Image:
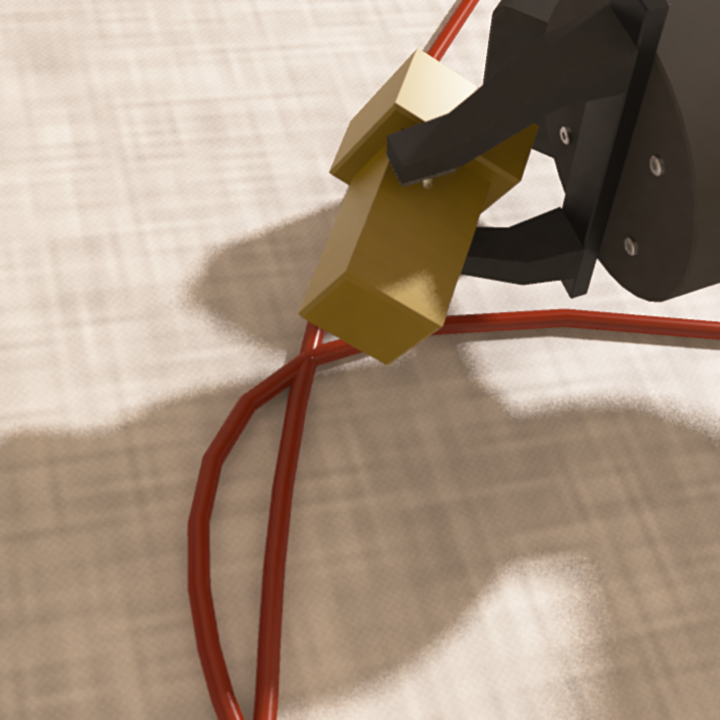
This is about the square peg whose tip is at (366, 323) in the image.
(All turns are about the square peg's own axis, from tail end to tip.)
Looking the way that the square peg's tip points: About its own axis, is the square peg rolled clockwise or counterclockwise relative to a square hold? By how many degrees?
counterclockwise, 27°

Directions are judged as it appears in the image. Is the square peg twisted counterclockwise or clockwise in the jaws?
clockwise

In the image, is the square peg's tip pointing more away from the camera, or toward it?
toward
